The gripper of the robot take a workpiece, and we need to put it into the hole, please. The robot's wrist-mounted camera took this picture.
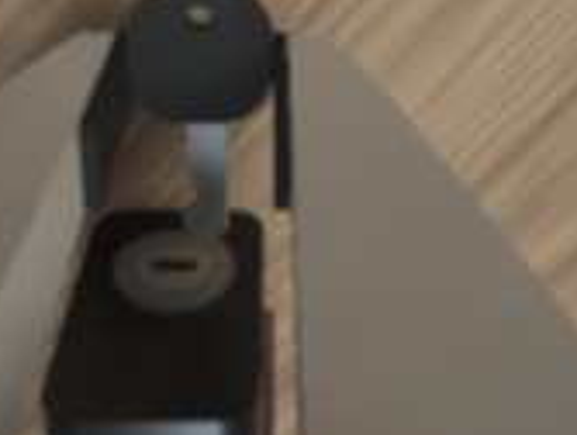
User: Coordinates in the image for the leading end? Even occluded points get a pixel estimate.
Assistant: (205, 239)
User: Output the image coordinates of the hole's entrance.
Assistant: (173, 265)
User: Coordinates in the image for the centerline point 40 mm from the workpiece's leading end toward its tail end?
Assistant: (200, 27)
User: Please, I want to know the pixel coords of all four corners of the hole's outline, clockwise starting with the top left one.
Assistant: (152, 261), (197, 261), (195, 270), (150, 270)
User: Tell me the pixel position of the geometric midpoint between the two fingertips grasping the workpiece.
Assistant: (203, 66)
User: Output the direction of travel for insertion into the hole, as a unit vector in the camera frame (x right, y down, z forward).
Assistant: [-0.01, 0.94, 0.35]
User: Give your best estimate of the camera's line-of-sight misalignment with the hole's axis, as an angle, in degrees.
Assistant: 53.0 deg
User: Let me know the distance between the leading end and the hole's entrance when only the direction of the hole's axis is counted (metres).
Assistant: 0.0084 m
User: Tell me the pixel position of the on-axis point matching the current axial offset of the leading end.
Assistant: (172, 226)
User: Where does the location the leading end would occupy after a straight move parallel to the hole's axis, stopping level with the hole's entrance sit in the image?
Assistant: (207, 279)
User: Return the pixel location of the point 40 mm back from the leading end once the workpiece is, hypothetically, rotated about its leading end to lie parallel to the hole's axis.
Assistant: (200, 27)
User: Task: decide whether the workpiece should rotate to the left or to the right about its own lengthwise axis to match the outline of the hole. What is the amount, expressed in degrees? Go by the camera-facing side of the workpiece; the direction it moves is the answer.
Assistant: Can't tell exactly from this view: somewhere between 28.0 deg left and 4.0 deg right. I'd look again from closer, or from another side.
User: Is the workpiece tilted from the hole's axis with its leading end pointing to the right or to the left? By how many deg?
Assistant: 0.0 deg
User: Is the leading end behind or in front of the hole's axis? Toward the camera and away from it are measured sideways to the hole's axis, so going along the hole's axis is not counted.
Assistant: In front
